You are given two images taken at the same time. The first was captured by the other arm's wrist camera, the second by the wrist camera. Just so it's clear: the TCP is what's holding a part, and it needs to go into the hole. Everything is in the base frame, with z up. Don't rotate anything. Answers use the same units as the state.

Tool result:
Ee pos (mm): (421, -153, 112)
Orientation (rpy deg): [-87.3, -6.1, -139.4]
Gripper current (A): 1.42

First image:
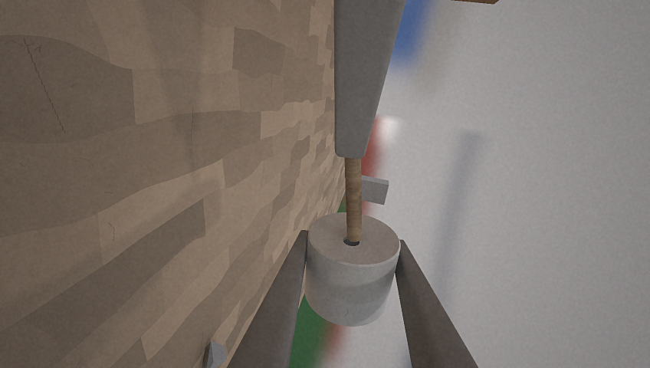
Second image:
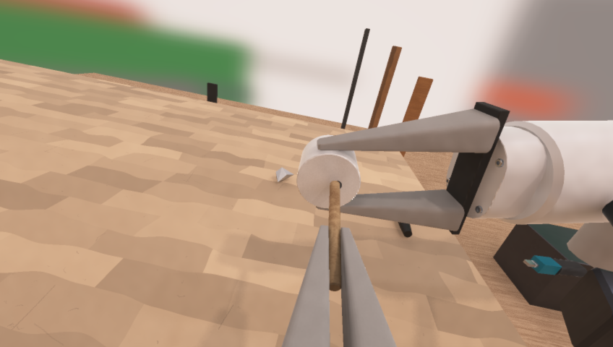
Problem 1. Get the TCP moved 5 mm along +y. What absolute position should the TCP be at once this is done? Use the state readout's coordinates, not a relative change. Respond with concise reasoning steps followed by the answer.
Now at (421, -153, 112)
Move by (0, 5, 0)
x: 421 + 0 = 421
y: -153 + 5 = -148
z: 112 + 0 = 112
So: (421, -148, 112)
